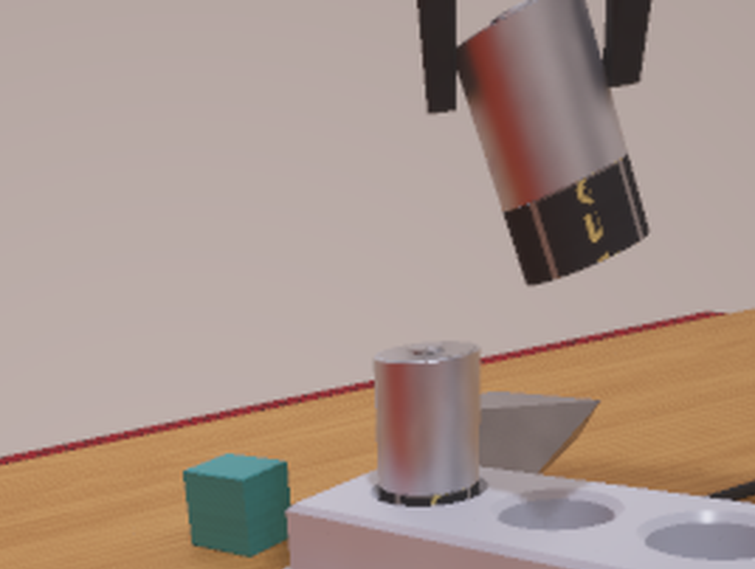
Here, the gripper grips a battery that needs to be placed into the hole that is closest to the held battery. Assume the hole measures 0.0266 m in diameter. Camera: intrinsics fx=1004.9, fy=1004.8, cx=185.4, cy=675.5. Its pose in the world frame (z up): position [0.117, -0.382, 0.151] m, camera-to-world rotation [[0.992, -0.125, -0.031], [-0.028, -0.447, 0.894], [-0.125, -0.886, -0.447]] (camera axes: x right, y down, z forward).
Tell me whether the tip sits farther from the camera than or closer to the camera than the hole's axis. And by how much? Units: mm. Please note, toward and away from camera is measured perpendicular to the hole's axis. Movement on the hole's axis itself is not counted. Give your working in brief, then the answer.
Tip at (586, 260), hole at (555, 508)
Gap along the axis ≈ 54.8 mm
Pushed straight in, it lands at (574, 502)
Its miss has a component of 5.6 px farther from the camera
Scale that way ≈ 1.34 px/mm
Offset = 5.6 / 1.34 = 4.2 mm
=> farther, 4.2 mm
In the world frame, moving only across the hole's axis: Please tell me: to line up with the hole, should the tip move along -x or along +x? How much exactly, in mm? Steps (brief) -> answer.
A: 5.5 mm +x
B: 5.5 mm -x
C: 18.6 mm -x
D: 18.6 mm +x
Move right ≈ -4.3 mm, along [0.93, -0.35, 0.00]
Move farther from the camera ≈ -4.2 mm, along [0.35, 0.93, 0.00]
x: -4.3 × 0.93 + -4.2 × 0.35 = -5.5 mm
=> B
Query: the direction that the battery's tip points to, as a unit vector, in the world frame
[0.31, -0.09, -0.95]
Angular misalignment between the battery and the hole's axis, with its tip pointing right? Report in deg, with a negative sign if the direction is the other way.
+19
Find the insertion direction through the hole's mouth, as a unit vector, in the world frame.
[0.00, 0.00, -1.00]
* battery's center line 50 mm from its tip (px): (513, 16)
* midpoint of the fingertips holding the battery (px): (529, 99)
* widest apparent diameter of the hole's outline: 118 px
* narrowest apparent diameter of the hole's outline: 36 px
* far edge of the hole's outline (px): (556, 491)
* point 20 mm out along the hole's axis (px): (558, 425)
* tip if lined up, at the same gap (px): (565, 264)
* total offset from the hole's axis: 6.0 mm
